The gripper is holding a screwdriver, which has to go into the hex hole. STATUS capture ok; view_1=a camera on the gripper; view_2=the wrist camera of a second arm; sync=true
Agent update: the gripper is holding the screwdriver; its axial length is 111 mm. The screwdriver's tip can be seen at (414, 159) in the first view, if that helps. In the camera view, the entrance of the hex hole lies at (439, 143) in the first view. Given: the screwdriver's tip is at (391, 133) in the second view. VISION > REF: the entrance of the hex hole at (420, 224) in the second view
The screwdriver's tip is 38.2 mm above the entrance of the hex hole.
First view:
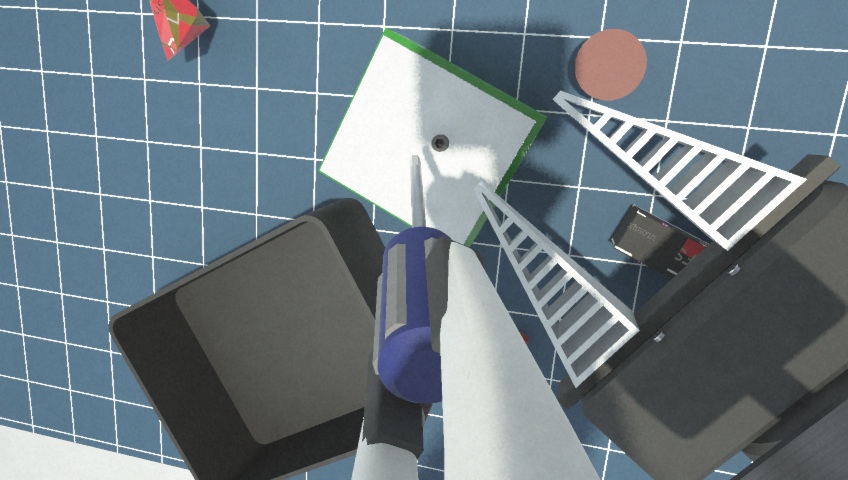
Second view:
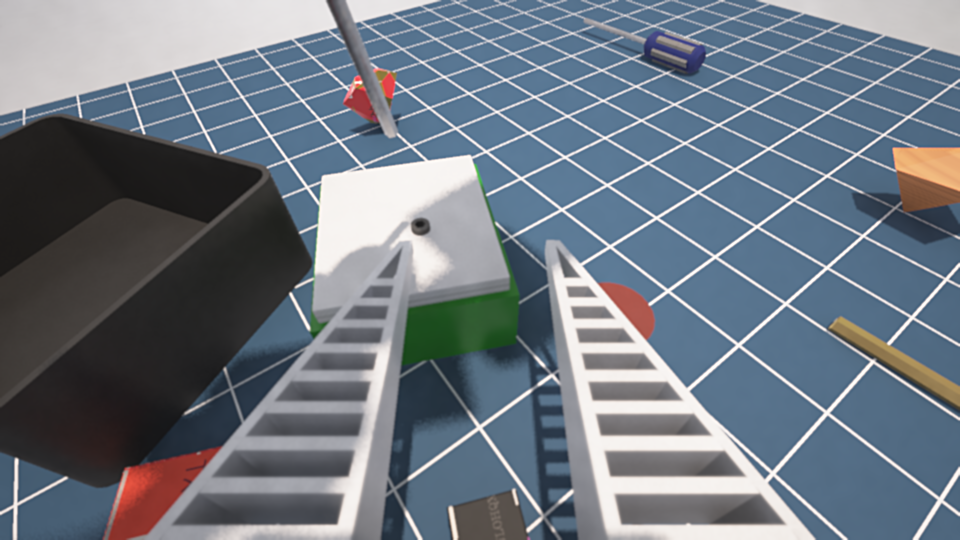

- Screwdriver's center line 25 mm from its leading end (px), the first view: (416, 187)
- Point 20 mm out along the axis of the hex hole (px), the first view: (429, 146)
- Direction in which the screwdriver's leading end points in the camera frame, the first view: [-0.04, -0.49, 0.87]
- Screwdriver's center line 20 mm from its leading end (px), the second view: (370, 83)
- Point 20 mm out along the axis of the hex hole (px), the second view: (412, 179)
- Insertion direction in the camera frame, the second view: [0.03, 0.66, 0.75]
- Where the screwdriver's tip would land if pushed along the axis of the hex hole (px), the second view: (410, 226)
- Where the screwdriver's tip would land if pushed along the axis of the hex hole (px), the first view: (437, 151)

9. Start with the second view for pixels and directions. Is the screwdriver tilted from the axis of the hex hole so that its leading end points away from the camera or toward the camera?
Away

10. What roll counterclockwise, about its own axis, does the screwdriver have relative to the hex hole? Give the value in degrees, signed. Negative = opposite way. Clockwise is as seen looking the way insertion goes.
0

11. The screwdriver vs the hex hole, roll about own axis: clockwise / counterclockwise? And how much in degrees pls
0°

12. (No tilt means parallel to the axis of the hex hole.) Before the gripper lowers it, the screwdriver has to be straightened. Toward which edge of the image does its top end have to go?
Right

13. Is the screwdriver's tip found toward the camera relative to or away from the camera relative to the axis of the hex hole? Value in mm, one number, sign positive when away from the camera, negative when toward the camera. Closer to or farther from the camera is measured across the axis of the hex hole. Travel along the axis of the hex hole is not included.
-0.6

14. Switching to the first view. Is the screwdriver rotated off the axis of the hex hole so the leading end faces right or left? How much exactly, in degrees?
15° left
